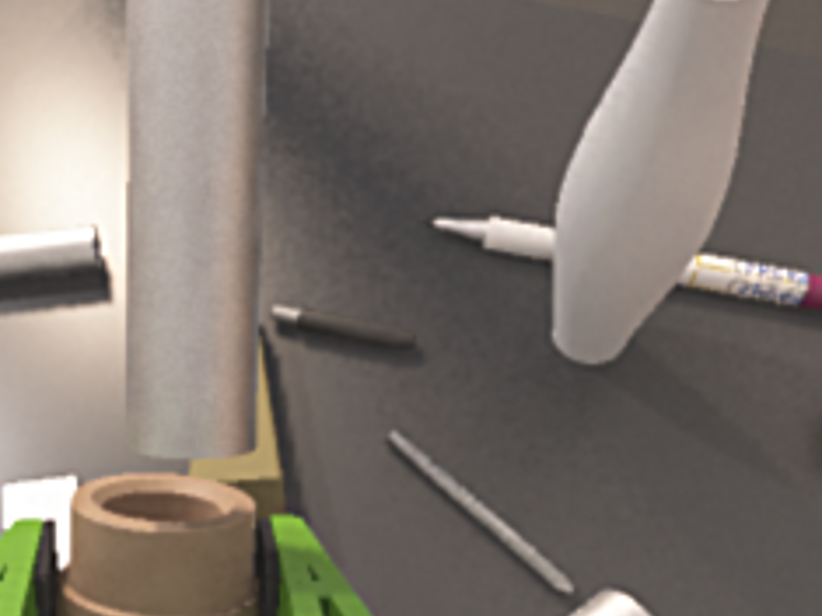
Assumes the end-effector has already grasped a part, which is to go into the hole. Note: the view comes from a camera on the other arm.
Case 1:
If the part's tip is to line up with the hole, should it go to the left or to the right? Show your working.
Leading end at (191, 445), hole at (162, 498)
Gap along the axis ≈ 10.7 mm
Pushed straight in, it lands at (187, 519)
Its miss has a component of 25.8 px to the right
Scale that way ≈ 6.92 px/mm
Offset = 25.8 / 6.92 = 3.7 mm
Final answer: left
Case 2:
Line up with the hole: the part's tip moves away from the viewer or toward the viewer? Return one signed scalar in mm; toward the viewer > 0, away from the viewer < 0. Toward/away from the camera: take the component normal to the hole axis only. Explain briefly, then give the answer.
Leading end at (191, 445), hole at (162, 498)
Gap along the axis ≈ 10.7 mm
Pushed straight in, it lands at (187, 519)
Its miss has a component of 19.6 px toward the viewer
Scale that way ≈ 2.13 px/mm
Offset = 19.6 / 2.13 = 9.2 mm
Final answer: -9.2
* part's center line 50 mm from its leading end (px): (196, 61)
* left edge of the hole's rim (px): (101, 495)
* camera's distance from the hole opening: 14.6 cm
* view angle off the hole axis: 73°
